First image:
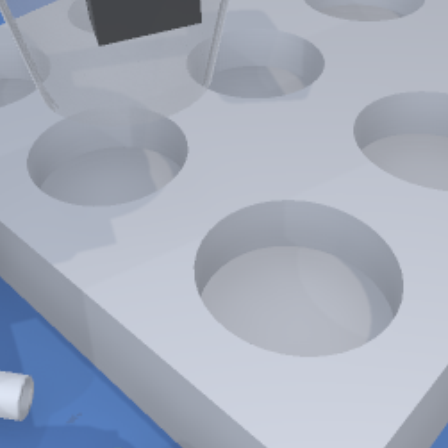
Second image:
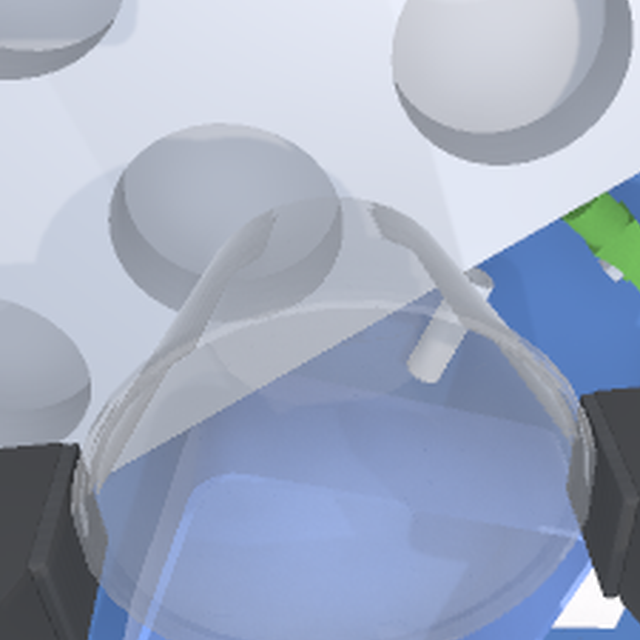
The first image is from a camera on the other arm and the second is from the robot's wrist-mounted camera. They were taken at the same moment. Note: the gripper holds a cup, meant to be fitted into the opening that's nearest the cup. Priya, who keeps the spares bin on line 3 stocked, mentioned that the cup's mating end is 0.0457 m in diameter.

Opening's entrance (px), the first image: (107, 151)
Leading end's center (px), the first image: (125, 75)
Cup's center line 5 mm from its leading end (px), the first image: (123, 59)
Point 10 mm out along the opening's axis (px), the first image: (104, 125)
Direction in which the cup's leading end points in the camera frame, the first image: [0.08, 0.86, 0.50]
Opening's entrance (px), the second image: (228, 229)
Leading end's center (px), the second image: (330, 310)
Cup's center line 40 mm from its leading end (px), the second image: (342, 490)
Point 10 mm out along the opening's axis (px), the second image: (225, 254)
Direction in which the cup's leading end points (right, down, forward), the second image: [-0.12, -0.48, 0.87]
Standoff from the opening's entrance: 39.4 mm
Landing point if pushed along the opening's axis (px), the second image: (323, 202)
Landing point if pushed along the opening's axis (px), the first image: (138, 190)
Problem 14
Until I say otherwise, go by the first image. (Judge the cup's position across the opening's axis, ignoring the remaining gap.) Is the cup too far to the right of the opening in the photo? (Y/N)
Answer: Y
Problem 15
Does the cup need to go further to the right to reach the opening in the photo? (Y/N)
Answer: N
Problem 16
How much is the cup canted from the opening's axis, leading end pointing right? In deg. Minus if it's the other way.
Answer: 0
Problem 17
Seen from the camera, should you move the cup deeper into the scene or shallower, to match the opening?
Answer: Deeper
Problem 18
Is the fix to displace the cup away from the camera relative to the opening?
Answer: Yes
